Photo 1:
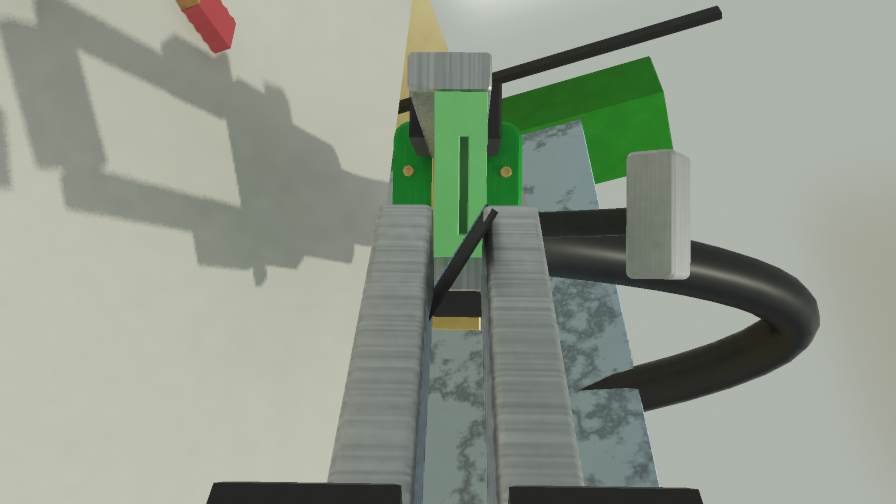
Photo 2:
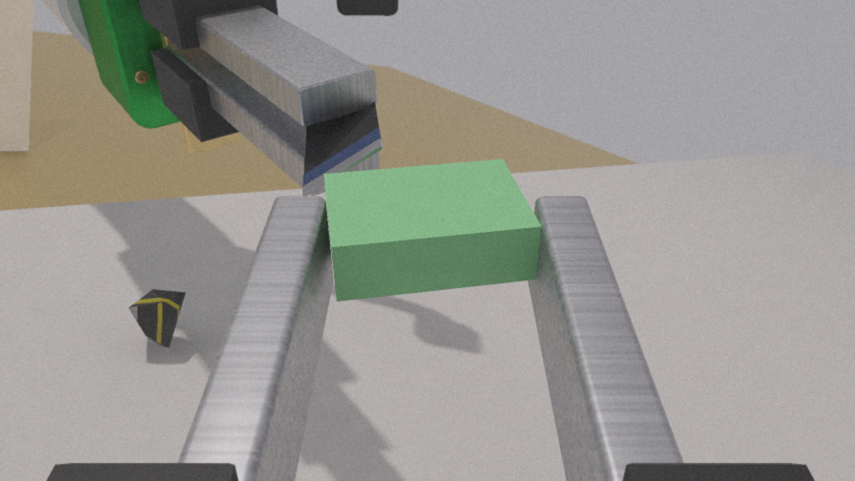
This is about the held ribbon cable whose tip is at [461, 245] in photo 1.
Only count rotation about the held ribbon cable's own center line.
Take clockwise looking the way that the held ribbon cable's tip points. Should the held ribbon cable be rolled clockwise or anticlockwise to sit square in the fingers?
anticlockwise

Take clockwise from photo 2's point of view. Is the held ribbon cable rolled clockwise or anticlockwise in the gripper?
anticlockwise
